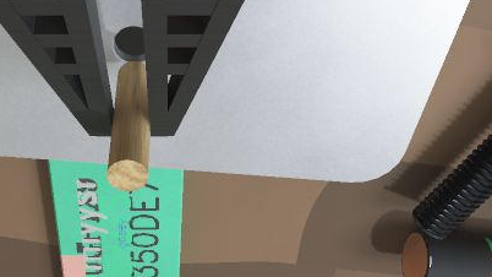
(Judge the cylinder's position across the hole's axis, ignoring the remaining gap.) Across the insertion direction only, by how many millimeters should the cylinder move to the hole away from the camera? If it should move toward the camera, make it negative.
-3.3 mm

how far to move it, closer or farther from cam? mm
closer, 3.3 mm

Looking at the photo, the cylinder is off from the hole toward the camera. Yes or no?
No

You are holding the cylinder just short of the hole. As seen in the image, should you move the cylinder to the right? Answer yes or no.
No

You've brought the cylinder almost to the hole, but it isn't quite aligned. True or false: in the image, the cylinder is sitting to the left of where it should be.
False
